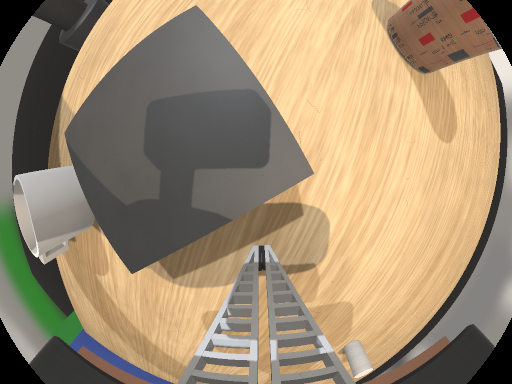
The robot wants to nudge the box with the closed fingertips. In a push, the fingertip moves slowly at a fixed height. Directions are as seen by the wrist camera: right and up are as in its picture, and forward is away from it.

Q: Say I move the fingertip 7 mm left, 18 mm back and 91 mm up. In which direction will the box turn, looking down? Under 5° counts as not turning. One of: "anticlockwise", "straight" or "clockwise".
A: anticlockwise

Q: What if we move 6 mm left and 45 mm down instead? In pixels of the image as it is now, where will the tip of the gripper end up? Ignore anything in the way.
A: [254, 298]
